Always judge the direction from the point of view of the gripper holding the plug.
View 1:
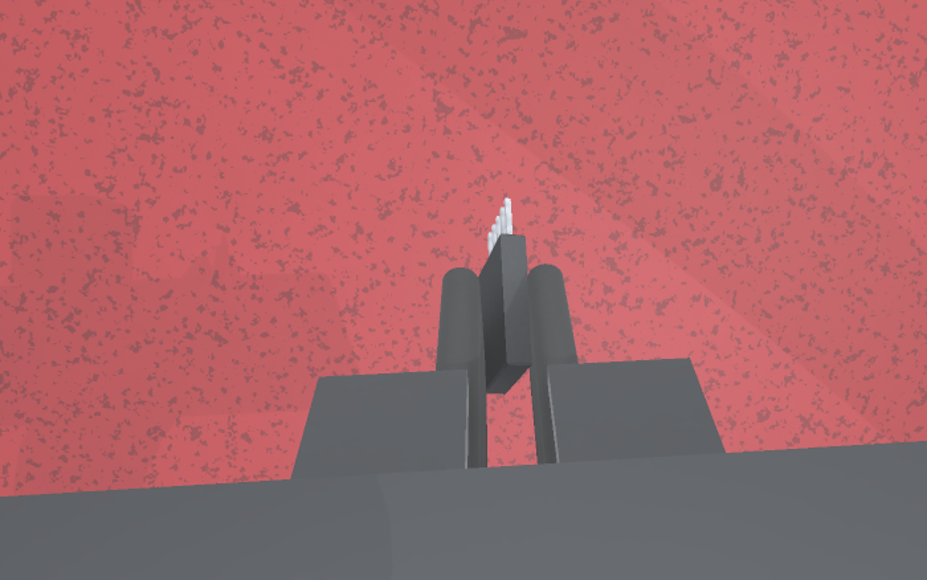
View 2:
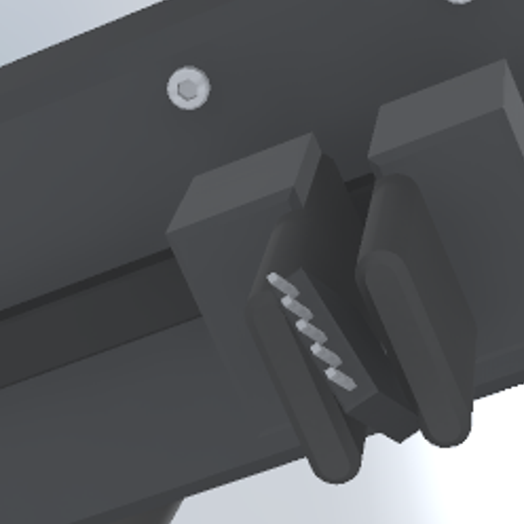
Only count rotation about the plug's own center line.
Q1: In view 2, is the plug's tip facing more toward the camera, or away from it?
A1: Toward
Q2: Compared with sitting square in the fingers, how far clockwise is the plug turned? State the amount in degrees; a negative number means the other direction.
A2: 15
